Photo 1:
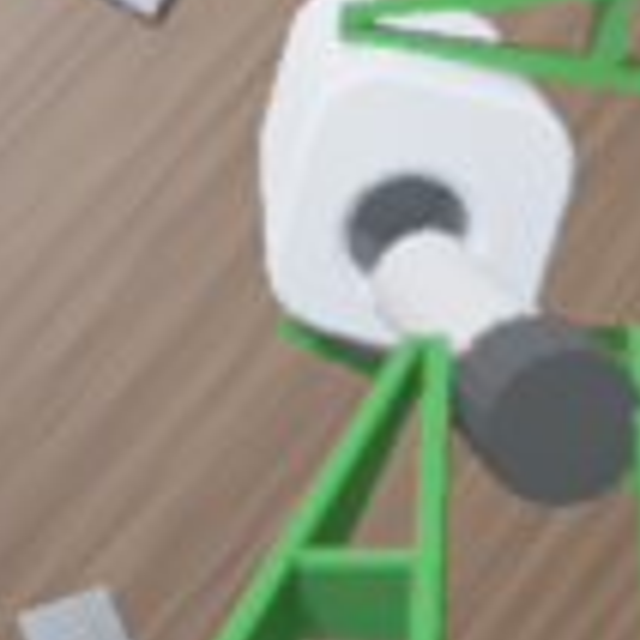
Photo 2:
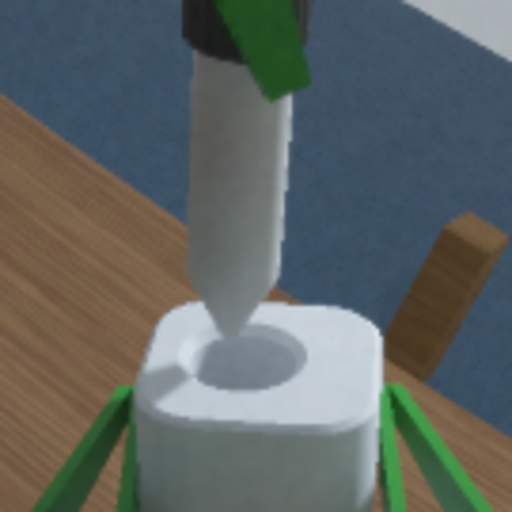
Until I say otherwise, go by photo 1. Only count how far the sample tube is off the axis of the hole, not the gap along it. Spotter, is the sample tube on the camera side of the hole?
No
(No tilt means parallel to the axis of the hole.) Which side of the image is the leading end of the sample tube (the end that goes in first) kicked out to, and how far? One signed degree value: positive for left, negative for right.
9°
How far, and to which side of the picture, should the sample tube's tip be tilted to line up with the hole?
9° to the right
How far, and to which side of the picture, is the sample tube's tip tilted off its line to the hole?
9° to the left
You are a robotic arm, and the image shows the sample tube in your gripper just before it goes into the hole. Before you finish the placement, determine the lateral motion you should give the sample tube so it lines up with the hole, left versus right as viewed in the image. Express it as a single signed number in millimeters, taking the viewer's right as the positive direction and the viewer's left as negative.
+1.3 mm
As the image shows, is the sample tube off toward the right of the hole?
No
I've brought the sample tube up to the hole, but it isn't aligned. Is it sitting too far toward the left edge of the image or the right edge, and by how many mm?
The left edge, 1.3 mm
